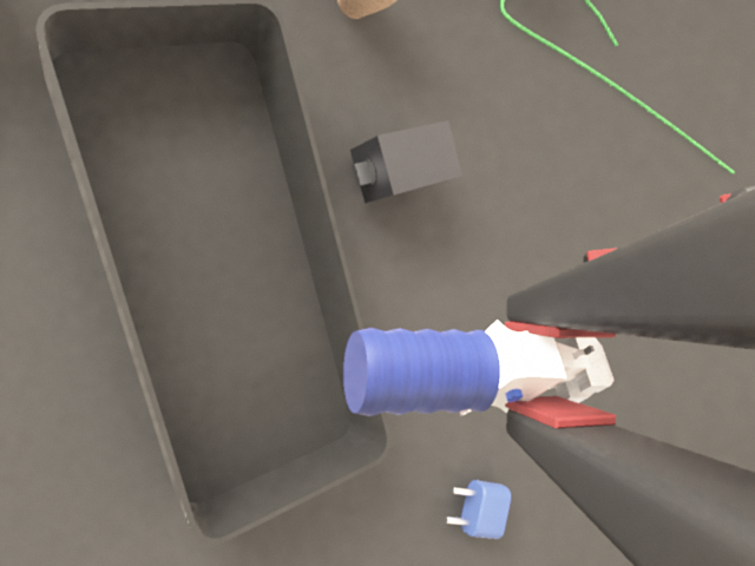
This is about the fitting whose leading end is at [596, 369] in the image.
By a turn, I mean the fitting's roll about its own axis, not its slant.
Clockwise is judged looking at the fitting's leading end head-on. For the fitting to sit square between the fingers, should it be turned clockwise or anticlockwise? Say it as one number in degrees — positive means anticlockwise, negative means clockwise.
29
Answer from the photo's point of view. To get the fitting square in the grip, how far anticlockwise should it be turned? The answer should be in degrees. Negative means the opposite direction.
-29
